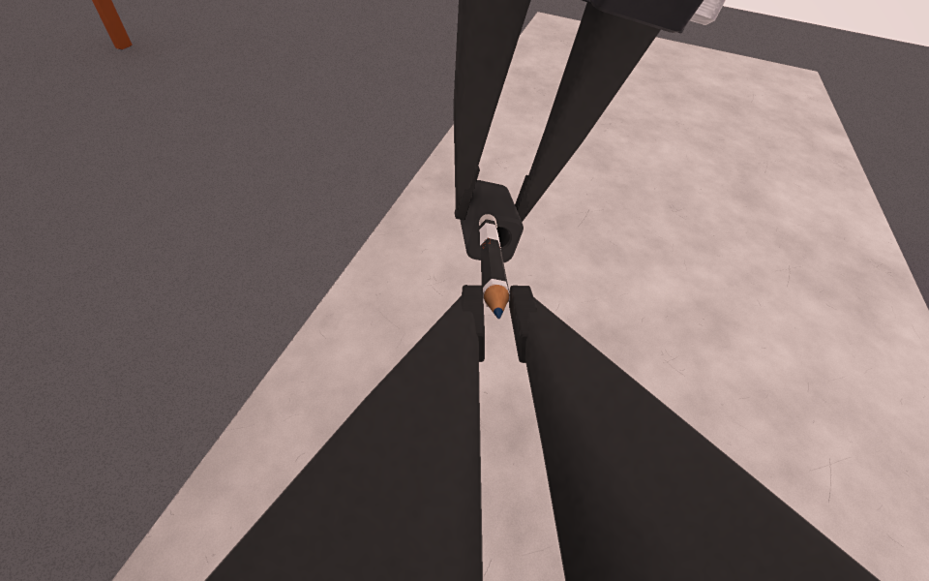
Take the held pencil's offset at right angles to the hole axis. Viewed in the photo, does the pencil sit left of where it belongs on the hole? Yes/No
Yes
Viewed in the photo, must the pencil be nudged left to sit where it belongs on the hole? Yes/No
No
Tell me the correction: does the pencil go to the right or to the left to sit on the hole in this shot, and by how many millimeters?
To the right, 3 millimeters
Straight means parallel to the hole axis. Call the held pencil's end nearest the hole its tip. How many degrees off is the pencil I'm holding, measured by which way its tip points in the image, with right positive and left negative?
2°
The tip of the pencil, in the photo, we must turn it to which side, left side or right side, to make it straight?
left
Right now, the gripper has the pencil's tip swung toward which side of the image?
Right
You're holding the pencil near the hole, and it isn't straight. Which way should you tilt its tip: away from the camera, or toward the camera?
toward
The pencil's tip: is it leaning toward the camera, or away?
away
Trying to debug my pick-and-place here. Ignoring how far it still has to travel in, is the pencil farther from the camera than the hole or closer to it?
Closer
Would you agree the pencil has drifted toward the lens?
Yes
